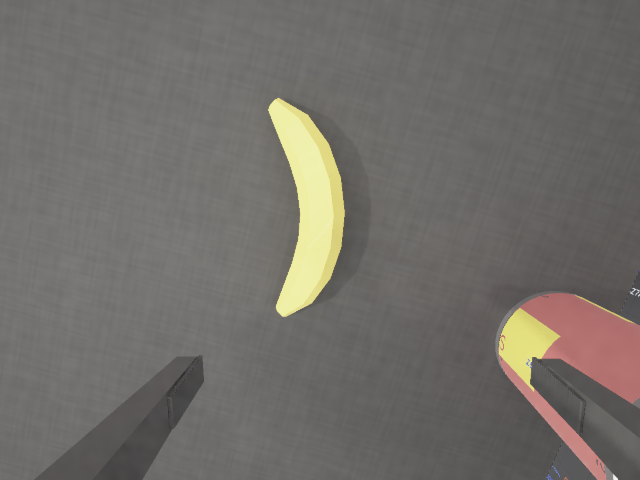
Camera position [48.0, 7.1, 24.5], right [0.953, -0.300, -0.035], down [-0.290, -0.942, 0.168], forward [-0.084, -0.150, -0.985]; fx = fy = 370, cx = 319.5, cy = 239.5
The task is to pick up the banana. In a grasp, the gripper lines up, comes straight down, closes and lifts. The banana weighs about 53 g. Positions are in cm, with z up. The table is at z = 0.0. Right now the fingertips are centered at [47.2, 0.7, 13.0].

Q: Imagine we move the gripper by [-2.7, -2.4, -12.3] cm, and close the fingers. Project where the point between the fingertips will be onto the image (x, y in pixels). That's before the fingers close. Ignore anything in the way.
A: [320, 318]

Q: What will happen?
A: A finger catches its edge, and pushes it aside.
